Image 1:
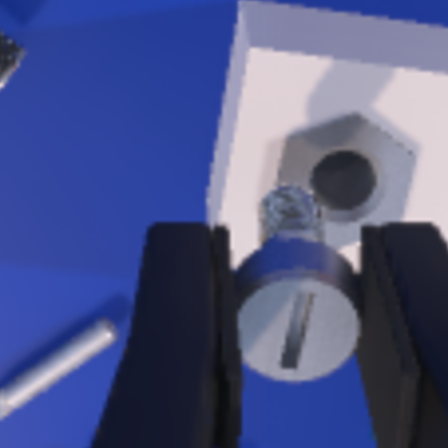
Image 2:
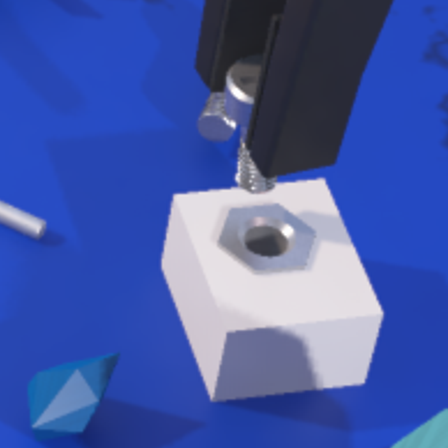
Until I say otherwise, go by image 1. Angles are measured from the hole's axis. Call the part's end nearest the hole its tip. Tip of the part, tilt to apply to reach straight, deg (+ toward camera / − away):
-3°
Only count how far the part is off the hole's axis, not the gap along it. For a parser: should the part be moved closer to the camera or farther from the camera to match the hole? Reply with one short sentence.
It should be moved farther from the camera.
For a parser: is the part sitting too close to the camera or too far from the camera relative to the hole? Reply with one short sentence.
It is too close to the camera.
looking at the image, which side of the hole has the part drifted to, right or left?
left
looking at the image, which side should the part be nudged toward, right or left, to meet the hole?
right
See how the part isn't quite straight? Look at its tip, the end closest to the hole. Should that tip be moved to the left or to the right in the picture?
Left
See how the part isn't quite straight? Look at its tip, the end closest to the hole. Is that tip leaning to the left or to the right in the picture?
Right
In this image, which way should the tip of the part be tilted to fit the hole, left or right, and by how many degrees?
Left, 4 degrees
